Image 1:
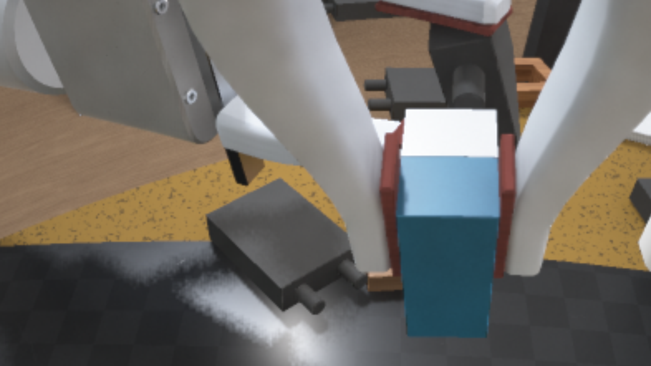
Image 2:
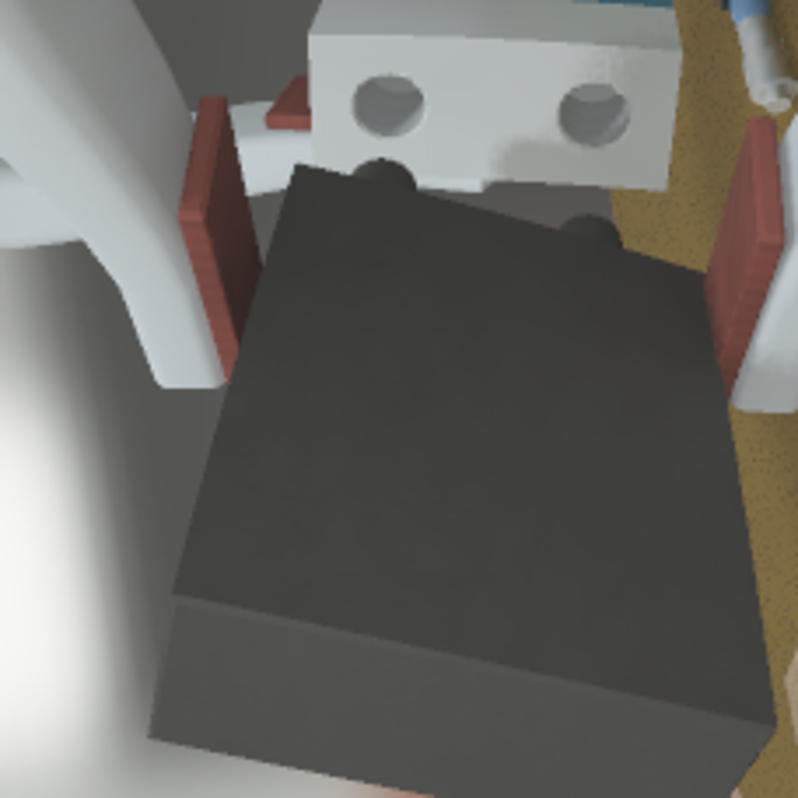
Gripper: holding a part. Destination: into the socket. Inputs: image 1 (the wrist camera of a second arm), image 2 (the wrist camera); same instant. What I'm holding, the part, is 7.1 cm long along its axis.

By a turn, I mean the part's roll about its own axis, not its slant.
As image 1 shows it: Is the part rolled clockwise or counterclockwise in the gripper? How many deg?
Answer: counterclockwise, 15°
